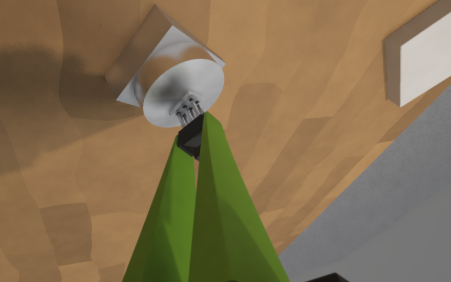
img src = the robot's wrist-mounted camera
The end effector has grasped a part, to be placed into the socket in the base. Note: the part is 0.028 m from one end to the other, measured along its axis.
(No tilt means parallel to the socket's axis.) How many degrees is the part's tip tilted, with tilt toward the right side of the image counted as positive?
7°
